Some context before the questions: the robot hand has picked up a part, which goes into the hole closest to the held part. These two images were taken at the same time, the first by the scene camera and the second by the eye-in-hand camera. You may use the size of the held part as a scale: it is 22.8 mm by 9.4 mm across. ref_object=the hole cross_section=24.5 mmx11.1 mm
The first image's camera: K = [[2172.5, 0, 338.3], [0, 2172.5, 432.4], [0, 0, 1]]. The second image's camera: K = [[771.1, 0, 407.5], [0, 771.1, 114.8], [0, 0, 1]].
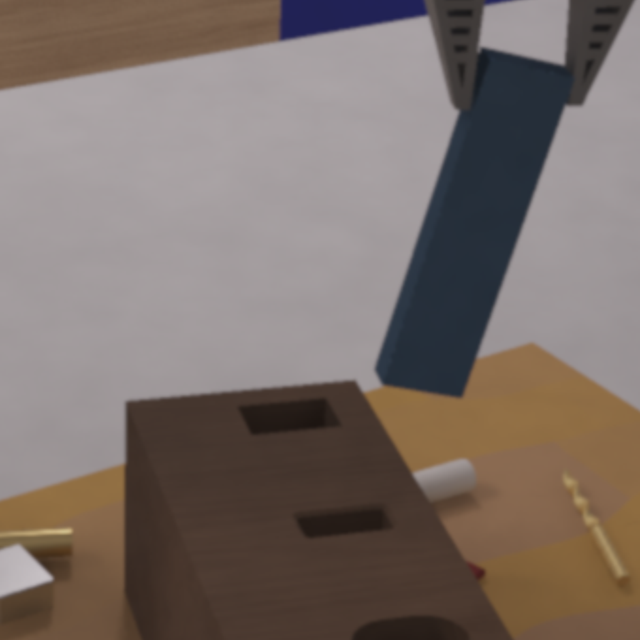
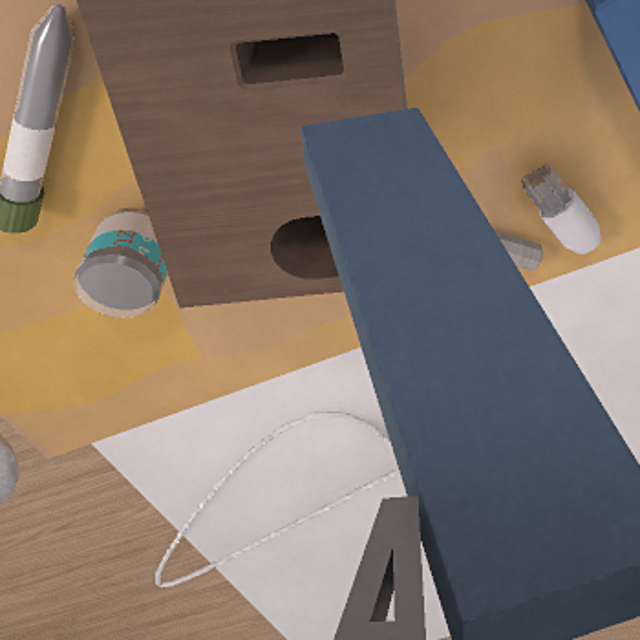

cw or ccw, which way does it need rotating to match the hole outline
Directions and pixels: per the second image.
ccw
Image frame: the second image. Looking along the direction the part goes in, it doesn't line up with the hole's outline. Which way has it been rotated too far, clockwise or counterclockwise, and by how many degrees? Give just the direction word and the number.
clockwise 4
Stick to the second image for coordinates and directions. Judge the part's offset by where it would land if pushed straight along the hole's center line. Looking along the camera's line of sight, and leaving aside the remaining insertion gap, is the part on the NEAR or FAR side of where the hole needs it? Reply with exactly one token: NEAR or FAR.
NEAR
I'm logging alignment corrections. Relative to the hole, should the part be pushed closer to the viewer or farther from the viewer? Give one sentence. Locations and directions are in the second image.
It should be pushed farther from the viewer.
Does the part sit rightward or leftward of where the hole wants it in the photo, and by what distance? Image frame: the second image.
Rightward, 16.9 mm
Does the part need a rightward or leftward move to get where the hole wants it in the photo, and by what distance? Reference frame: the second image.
Leftward, 16.9 mm
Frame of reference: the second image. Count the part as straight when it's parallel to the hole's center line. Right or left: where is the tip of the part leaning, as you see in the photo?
left
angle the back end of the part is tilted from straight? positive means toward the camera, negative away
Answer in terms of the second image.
+3°
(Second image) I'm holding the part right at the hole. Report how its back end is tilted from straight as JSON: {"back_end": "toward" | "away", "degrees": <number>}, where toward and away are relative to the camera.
{"back_end": "toward", "degrees": 3}
